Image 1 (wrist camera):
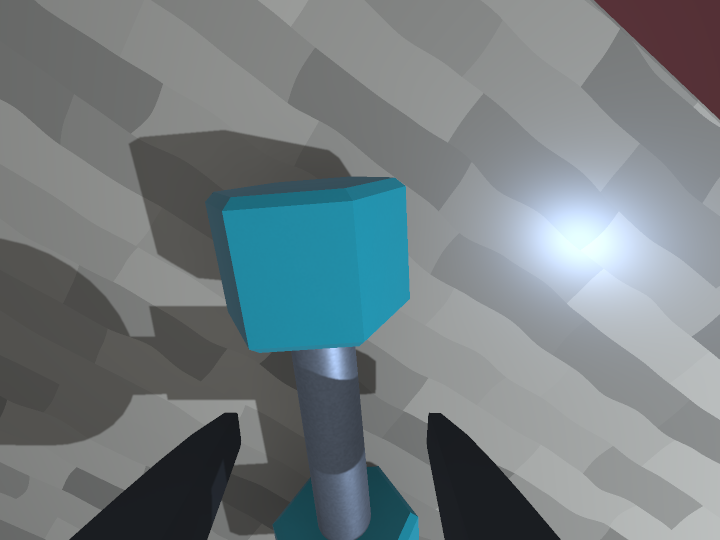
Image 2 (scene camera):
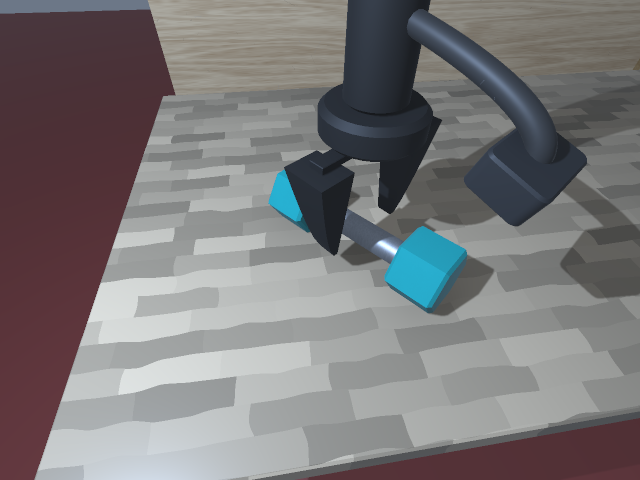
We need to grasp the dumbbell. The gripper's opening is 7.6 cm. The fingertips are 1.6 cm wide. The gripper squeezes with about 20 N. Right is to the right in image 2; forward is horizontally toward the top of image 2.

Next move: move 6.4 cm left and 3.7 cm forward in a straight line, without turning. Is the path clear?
No.
